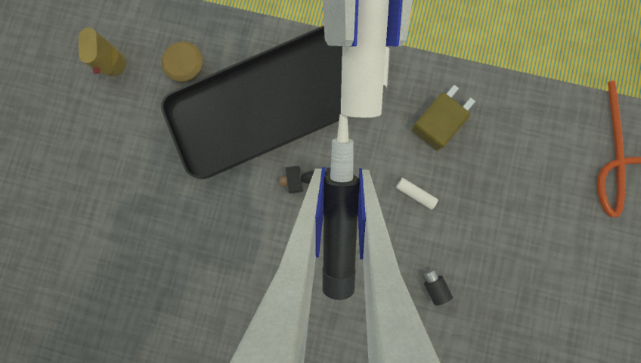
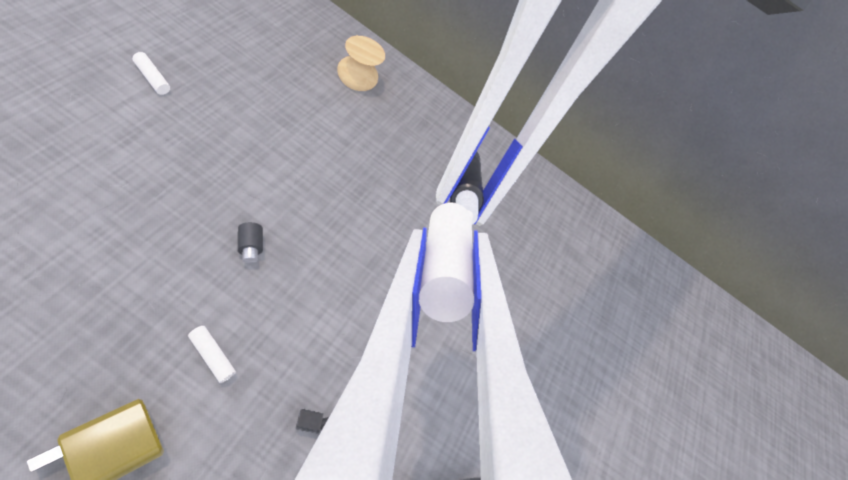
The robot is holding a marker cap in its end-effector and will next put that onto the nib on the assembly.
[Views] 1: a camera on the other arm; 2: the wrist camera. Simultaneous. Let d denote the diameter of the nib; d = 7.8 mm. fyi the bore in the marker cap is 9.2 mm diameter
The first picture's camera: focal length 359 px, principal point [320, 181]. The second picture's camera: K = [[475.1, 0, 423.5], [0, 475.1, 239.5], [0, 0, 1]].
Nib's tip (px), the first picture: [343, 114]
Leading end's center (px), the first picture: [360, 113]
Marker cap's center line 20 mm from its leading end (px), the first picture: [364, 47]
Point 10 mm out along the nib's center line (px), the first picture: [344, 82]
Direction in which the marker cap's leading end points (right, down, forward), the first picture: [-0.01, 0.93, 0.37]
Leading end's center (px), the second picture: [450, 221]
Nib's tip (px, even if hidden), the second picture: [467, 227]
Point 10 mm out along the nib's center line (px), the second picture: [467, 242]
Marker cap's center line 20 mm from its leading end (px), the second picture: [449, 252]
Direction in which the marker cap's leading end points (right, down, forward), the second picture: [0.07, -0.46, 0.89]
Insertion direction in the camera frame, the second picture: [0.07, -0.46, 0.89]
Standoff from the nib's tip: 0.1 mm
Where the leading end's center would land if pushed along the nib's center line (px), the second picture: [450, 221]
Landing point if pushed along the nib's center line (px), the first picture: [360, 114]
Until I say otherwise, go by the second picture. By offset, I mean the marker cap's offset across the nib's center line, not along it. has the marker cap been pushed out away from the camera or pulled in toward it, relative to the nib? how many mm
pulled in toward the camera, 2.0 mm
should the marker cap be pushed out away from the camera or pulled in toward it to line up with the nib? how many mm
pushed out away from the camera, 2.0 mm
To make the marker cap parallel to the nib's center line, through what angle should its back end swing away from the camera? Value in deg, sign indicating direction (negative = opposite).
0
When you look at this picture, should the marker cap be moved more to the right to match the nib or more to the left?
right
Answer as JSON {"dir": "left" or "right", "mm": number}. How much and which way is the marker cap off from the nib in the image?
{"dir": "left", "mm": 5.2}
